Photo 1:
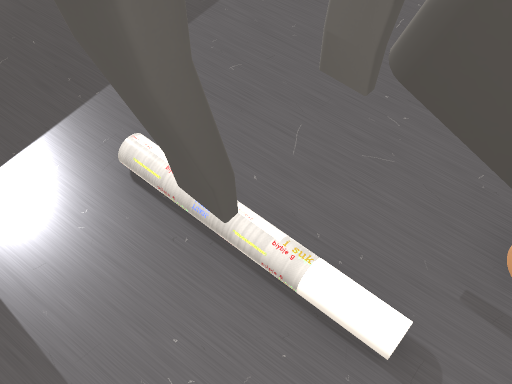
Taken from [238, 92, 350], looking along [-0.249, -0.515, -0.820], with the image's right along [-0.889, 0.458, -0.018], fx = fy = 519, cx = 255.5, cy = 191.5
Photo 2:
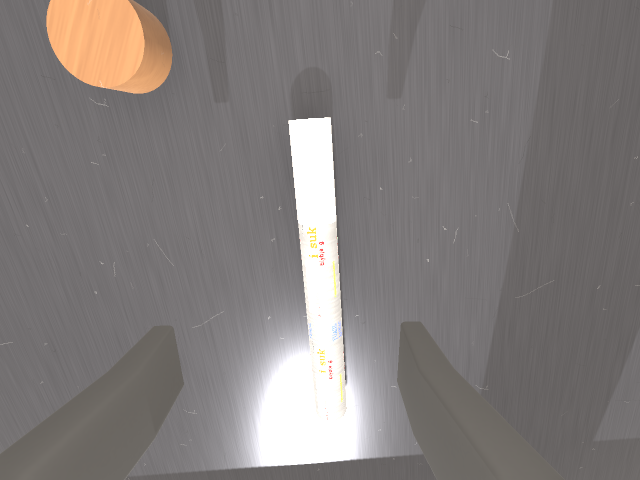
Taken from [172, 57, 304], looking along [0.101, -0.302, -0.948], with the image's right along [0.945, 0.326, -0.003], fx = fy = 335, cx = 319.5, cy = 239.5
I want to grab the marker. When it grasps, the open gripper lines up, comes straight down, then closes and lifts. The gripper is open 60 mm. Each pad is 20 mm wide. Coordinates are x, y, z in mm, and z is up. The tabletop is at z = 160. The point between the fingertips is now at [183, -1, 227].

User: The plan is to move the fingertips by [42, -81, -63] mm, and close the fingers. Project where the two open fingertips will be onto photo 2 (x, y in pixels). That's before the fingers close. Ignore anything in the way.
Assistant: [273, 422] and [385, 420]

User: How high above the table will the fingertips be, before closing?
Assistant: 4 mm

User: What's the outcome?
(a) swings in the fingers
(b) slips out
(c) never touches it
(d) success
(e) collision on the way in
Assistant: c

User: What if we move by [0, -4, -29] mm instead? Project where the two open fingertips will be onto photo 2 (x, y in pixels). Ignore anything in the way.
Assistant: [209, 313] and [376, 310]
